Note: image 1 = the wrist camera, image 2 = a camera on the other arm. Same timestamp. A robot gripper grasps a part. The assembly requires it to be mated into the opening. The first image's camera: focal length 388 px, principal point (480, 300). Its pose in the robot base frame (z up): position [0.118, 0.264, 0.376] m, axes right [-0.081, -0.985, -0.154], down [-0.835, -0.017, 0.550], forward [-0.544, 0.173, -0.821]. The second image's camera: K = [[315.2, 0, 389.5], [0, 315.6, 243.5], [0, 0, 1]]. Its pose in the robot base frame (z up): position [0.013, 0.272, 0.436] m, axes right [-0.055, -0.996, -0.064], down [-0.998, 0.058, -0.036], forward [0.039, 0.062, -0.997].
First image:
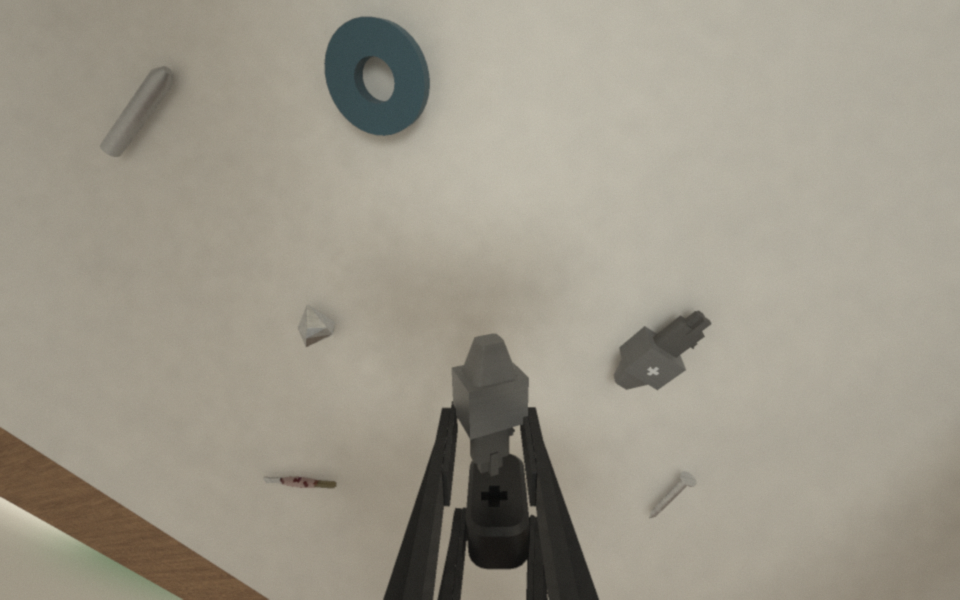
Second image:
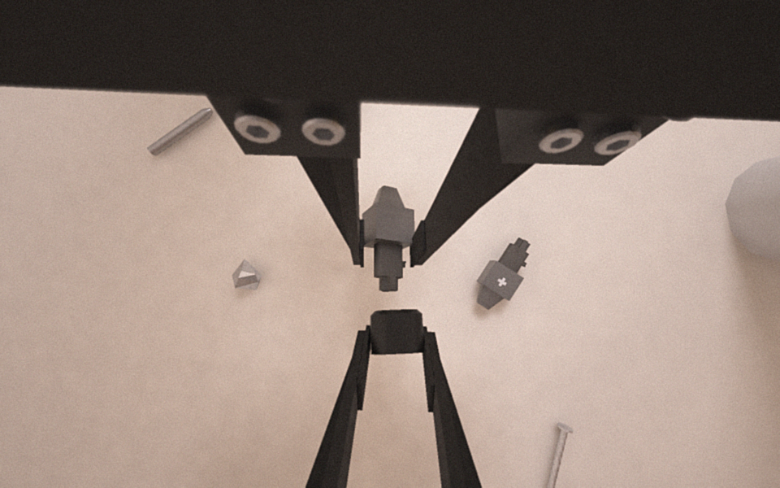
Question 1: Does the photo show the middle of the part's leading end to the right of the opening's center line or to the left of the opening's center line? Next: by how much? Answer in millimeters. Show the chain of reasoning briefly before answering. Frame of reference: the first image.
Tip at (490, 467), opening at (494, 495)
Gap along the axis ≈ 9.1 mm
Pushed straight in, it lands at (490, 488)
Its miss has a component of 3.1 px left
Scale that way ≈ 2.91 px/mm
Offset = 3.1 / 2.91 = 1.1 mm
Answer: left, 1.1 mm

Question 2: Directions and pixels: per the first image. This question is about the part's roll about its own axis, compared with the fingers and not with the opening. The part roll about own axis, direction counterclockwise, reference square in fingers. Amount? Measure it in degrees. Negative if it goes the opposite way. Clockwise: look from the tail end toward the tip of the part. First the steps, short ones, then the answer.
Across its tip, its midline runs from (479, 471) to (500, 464)
Square in the fingers, that would run from (478, 467) to (501, 467)
So it's rolled about 23° counterclockwise
Answer: 23

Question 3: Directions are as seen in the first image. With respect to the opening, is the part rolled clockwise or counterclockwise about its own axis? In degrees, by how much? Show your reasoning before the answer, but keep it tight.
Across its tip, its midline runs from (479, 471) to (500, 464)
Matched to the opening, that would run from (478, 467) to (501, 467)
So it's rolled about 24° counterclockwise
Answer: counterclockwise, 24°

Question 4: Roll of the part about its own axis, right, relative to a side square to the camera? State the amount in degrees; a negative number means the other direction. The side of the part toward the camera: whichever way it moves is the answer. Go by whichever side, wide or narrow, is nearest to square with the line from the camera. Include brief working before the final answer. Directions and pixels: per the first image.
Across its tip, its midline runs from (479, 471) to (500, 464)
Square to the camera, that would run from (478, 467) to (501, 467)
So it's rolled about 24° right
Answer: 24

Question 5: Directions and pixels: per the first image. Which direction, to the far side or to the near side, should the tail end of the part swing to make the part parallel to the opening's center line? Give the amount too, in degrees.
0°

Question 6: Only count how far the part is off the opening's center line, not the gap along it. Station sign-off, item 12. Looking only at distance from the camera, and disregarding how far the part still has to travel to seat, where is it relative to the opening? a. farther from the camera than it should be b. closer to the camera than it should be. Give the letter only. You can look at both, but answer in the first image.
a

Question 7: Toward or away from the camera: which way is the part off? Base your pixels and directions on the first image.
Away from the camera

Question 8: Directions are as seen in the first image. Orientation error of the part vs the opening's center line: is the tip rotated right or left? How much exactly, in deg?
left, 1°

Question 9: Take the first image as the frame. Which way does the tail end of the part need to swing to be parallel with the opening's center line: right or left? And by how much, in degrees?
left, 1°
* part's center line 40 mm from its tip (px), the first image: (489, 363)
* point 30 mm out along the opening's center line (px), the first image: (491, 421)
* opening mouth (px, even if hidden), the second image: (392, 311)
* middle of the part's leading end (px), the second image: (388, 290)
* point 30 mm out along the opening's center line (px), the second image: (389, 242)
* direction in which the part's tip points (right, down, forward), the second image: [0.01, 0.96, -0.27]
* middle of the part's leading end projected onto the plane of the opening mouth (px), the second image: (389, 312)

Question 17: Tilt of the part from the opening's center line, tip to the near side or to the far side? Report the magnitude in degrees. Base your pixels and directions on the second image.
0°

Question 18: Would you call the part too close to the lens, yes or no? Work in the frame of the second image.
No
